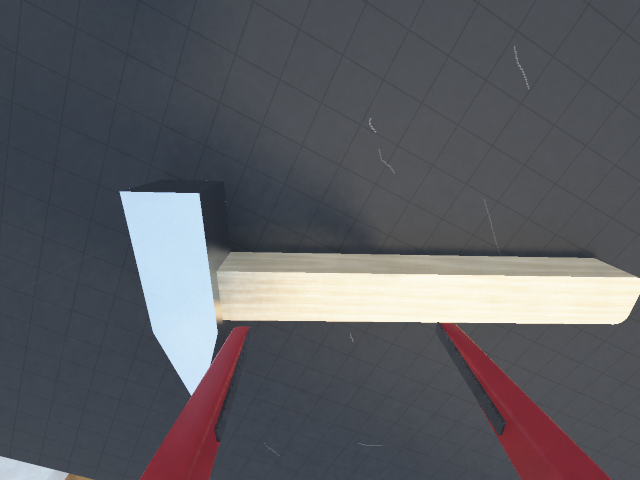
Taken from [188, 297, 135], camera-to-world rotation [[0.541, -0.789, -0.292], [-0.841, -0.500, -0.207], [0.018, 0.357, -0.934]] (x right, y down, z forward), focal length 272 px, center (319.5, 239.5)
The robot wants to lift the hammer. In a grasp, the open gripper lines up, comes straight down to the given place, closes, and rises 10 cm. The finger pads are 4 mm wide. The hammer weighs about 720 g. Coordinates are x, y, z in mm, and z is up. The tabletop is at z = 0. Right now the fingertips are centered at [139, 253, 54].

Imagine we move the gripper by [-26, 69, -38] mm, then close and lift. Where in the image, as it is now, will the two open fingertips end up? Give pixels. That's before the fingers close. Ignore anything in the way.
[112, 252] and [255, 250]

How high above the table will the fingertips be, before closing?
16 mm

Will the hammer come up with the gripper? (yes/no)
yes

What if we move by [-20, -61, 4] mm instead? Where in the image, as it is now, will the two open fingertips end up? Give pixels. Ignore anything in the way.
[359, 431] and [517, 428]

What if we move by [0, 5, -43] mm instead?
[261, 269] and [392, 267]
